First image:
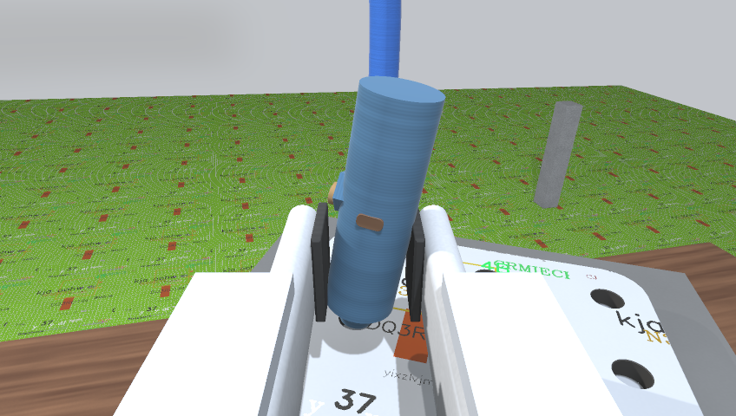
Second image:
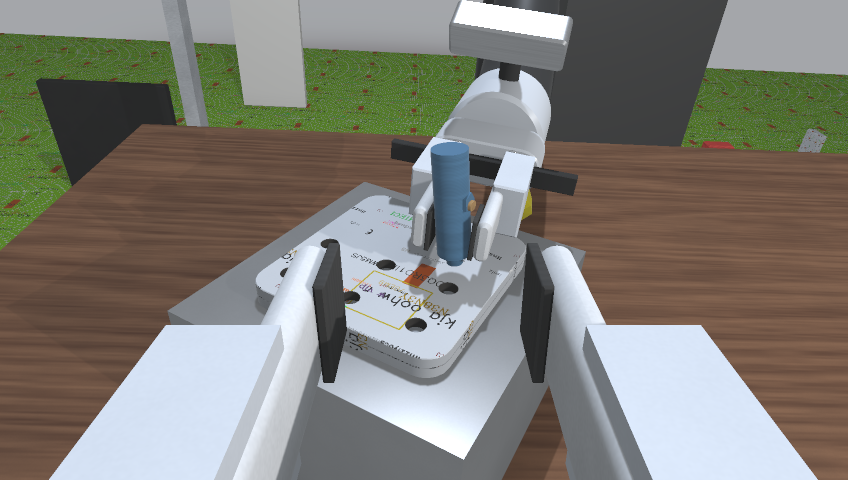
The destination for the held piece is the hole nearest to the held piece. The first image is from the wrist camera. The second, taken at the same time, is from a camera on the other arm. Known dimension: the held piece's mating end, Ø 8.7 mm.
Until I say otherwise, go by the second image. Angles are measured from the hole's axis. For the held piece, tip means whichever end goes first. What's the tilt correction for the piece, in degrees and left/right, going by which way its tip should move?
6.7° left

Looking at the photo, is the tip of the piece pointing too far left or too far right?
It's pointing too far right.

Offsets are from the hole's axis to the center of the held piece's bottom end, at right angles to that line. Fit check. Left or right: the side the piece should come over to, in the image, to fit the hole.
Left

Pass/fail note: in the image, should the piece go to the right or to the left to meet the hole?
To the left

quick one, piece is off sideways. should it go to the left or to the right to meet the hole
to the left

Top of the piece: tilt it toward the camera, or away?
Toward

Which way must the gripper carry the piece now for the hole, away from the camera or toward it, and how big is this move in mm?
Toward the camera, 10.4 mm.

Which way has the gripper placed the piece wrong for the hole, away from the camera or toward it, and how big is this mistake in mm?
Away from the camera, 10.4 mm.
